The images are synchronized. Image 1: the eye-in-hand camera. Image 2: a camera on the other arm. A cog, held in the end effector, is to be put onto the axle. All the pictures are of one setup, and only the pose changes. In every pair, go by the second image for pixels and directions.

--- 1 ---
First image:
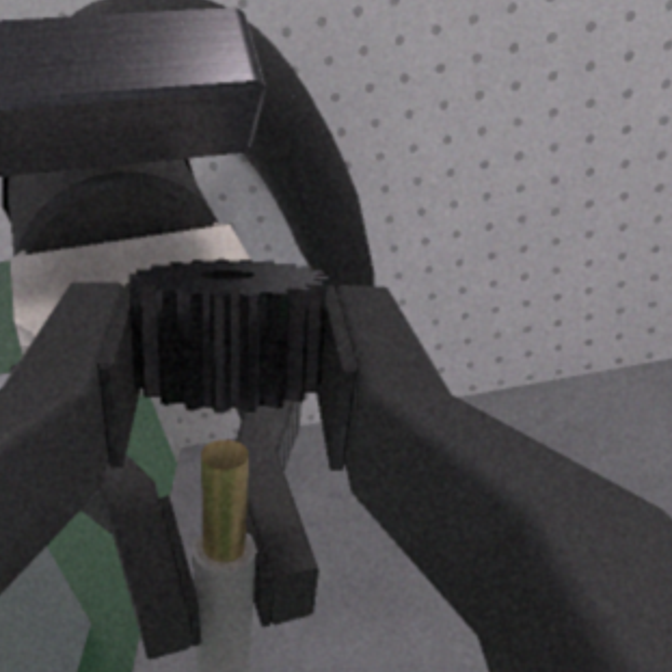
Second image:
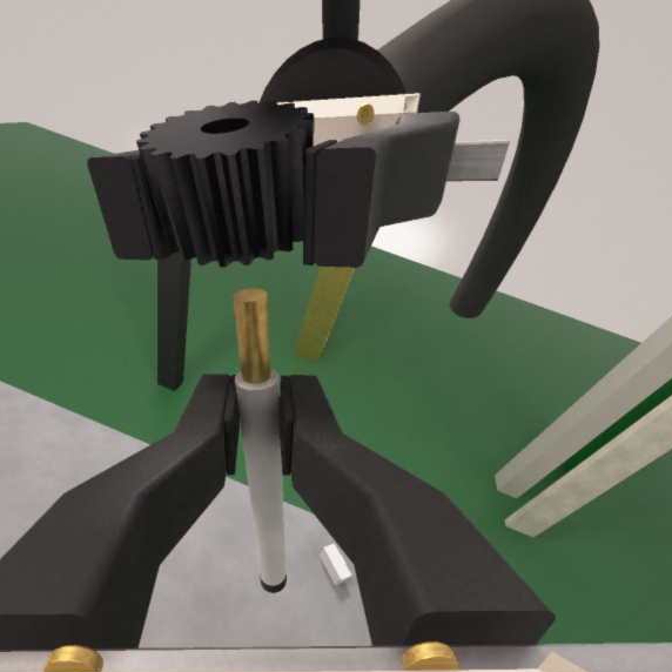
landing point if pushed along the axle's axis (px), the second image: [246, 297]

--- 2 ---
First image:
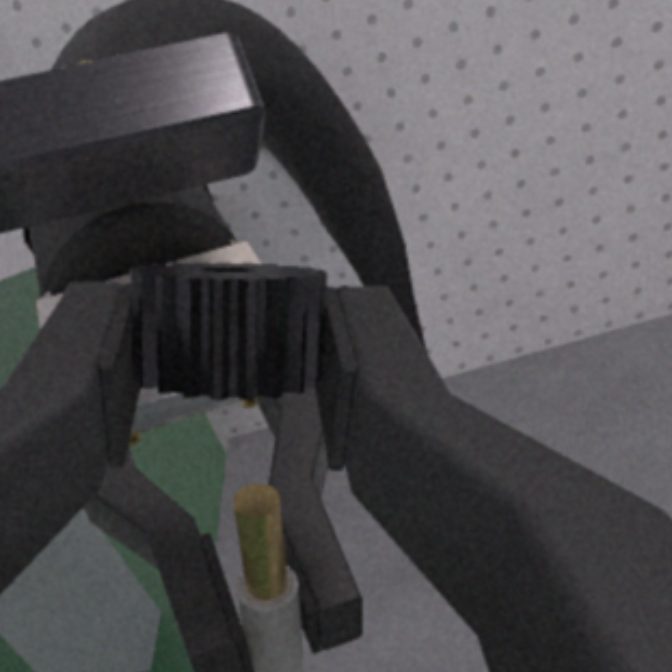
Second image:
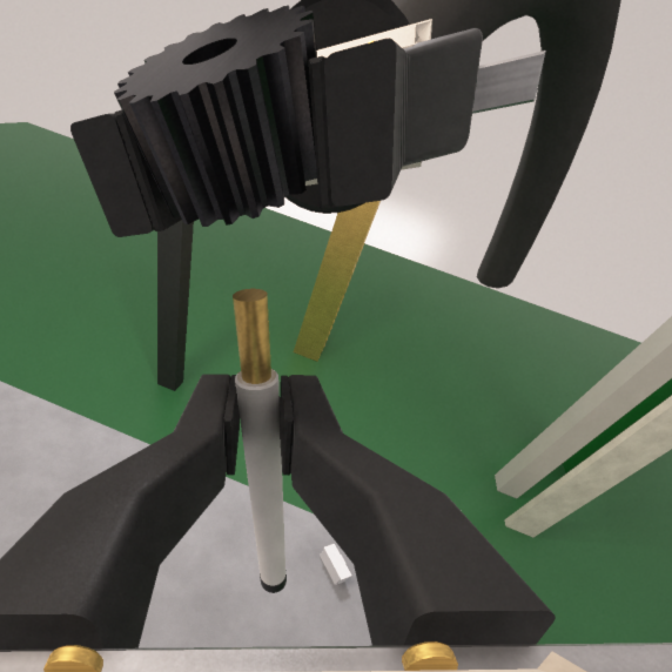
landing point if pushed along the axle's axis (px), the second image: [254, 303]

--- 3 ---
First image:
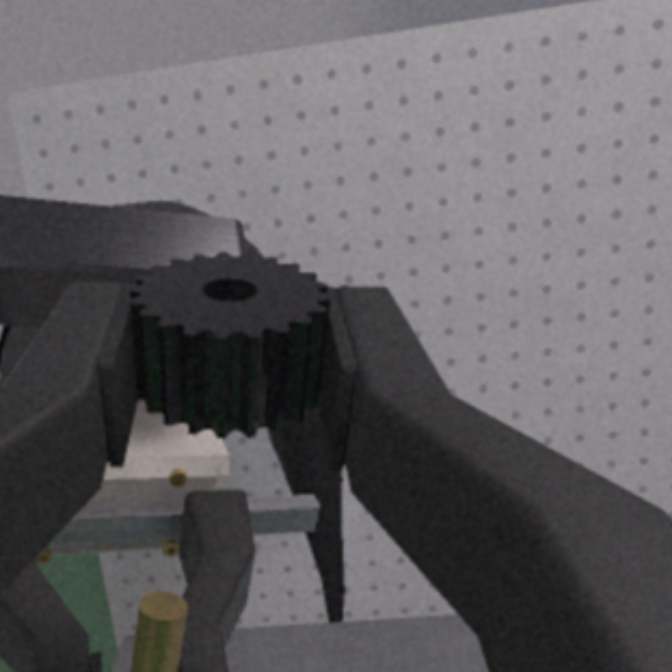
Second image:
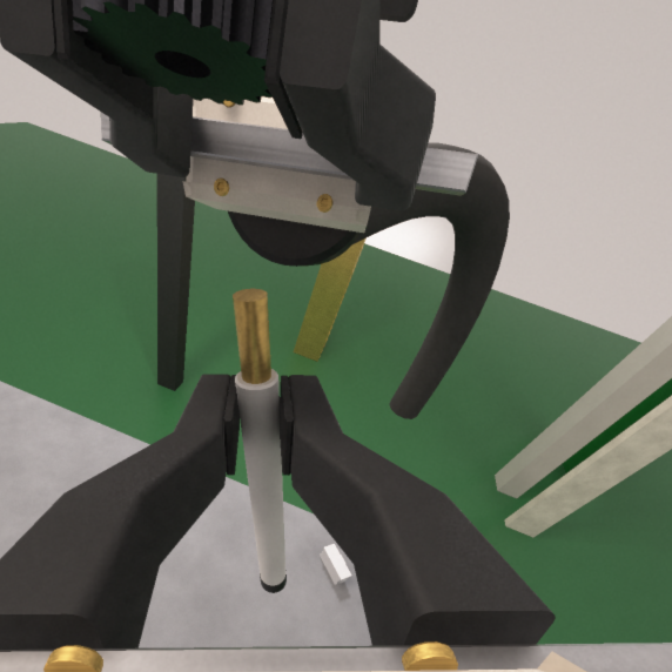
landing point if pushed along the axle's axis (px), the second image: [217, 306]

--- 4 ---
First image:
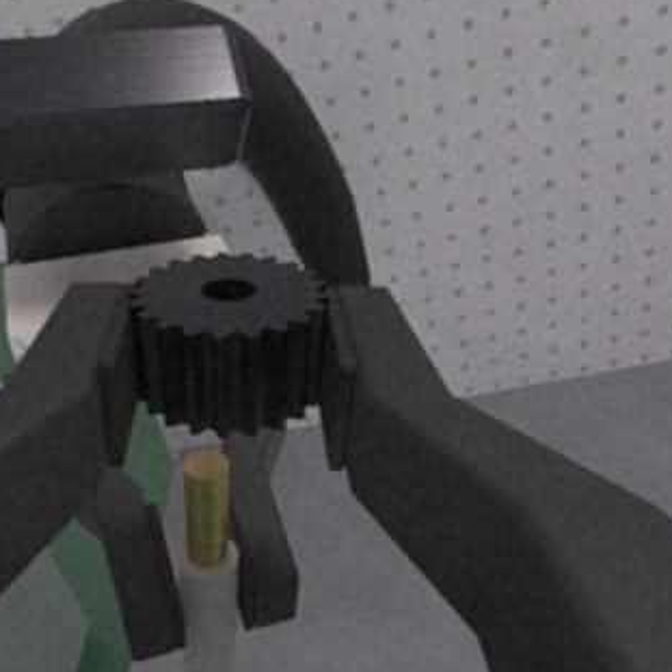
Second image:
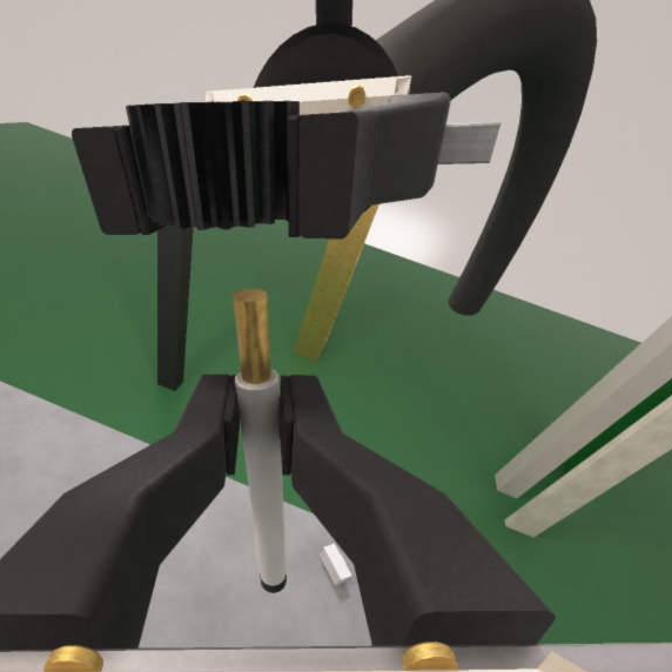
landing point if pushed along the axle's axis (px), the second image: [233, 294]

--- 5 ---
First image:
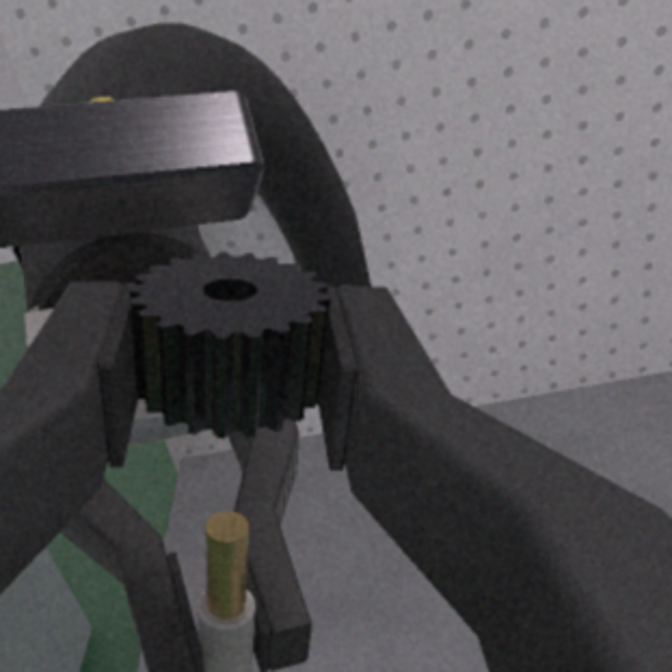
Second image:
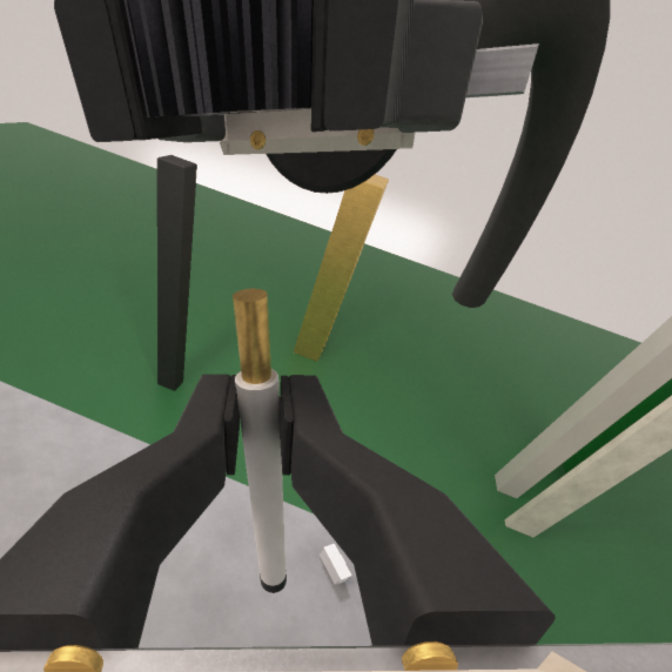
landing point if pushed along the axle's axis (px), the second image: [249, 294]
